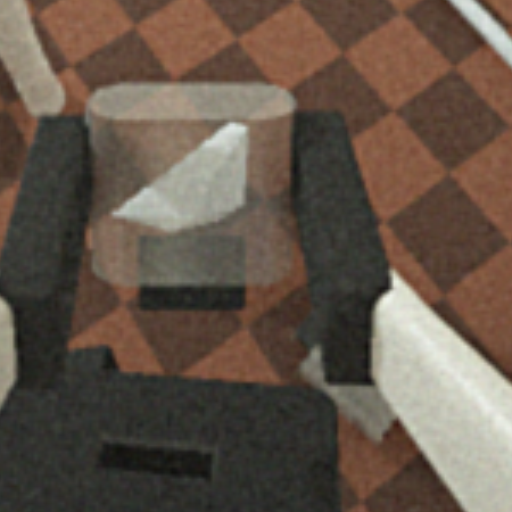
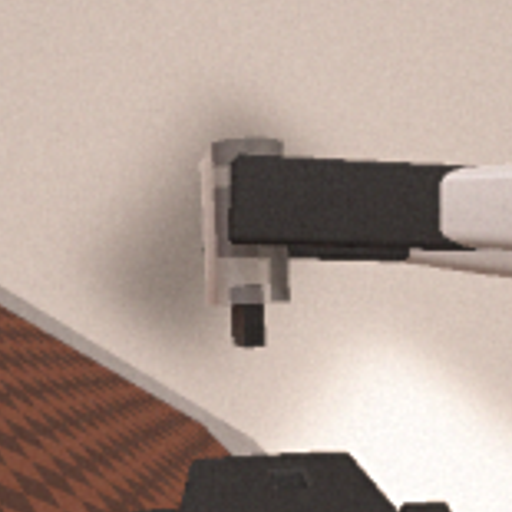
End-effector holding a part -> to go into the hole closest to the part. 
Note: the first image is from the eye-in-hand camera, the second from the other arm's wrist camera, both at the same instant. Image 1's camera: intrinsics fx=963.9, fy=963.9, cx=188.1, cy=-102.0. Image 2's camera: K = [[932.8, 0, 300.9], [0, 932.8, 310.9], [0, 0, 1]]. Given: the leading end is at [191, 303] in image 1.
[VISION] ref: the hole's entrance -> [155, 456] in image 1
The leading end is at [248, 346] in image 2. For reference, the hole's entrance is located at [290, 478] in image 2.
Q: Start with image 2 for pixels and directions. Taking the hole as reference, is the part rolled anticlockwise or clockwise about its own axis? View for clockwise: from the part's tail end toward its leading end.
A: anticlockwise
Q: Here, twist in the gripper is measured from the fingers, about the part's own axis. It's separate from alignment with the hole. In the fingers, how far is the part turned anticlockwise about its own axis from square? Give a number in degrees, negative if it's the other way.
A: 0
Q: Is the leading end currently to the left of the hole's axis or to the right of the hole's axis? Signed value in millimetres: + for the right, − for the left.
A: -6.0
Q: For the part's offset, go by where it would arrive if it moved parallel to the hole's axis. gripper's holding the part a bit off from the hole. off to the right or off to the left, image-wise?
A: to the left
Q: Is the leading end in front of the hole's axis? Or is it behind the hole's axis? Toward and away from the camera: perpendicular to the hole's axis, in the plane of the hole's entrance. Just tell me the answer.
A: behind
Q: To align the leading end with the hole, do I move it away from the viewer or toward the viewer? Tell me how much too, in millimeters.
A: 4.5 mm toward
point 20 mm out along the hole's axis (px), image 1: [153, 337]
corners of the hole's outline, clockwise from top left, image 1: [102, 437], [214, 448], [210, 475], [95, 463]
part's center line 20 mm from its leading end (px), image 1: [191, 180]
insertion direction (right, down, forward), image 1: [0.00, 0.97, 0.23]
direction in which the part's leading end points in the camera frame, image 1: [0.00, 0.97, 0.23]
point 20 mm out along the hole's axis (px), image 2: [285, 355]
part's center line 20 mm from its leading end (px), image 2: [242, 226]
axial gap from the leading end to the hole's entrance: 21.6 mm
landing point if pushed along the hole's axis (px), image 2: [254, 475]
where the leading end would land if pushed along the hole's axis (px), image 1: [191, 428]
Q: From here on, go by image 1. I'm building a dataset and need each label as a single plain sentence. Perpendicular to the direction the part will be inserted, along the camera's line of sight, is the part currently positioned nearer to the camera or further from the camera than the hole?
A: It is positioned further from the camera.
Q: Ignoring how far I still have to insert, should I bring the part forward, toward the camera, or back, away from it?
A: I should bring it forward.
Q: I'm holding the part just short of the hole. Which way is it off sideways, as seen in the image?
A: Right.
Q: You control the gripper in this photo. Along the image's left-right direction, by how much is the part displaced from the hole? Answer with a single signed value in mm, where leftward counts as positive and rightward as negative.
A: -5.5 mm
